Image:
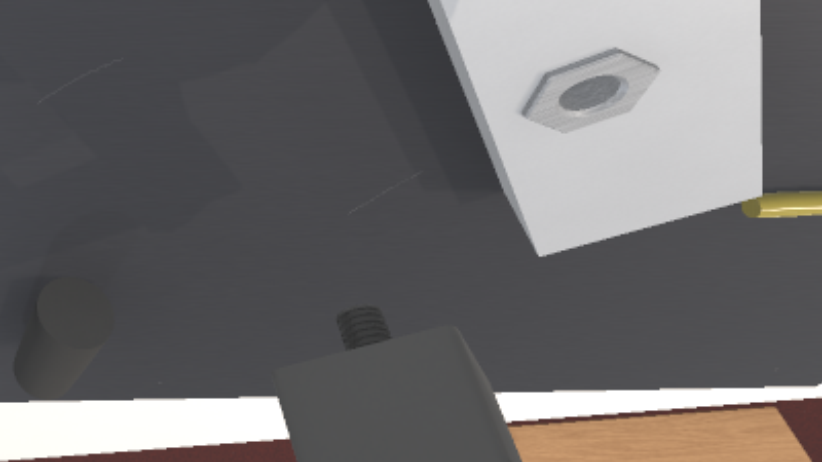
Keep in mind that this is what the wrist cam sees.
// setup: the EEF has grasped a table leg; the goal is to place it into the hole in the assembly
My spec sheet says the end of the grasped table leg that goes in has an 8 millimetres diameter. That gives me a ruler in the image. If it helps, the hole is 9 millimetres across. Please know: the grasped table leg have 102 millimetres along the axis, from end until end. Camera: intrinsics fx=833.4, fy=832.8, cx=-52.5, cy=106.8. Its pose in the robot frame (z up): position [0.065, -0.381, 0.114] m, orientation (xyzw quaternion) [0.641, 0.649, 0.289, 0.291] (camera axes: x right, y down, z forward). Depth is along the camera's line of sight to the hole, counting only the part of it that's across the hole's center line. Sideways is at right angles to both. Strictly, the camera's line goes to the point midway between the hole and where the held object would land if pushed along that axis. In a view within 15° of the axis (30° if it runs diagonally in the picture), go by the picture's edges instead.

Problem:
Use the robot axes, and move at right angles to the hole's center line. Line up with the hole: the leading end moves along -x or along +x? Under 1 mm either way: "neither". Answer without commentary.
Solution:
-x

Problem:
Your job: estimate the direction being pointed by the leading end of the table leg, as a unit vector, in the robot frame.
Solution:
[0.00, -0.01, -1.00]

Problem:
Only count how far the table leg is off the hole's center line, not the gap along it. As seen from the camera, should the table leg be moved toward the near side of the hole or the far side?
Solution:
near

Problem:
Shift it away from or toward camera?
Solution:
Toward

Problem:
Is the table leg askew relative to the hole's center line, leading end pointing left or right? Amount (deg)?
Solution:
0°

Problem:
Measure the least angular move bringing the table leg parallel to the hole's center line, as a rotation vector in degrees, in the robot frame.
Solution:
[0, 0, 0]
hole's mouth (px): (591, 96)
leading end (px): (358, 314)
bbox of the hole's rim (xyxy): [561, 78, 622, 114]
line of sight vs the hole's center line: 57°
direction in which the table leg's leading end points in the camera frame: [0.00, -0.75, 0.66]
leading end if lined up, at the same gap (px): (670, 211)
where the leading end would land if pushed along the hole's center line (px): (320, 206)
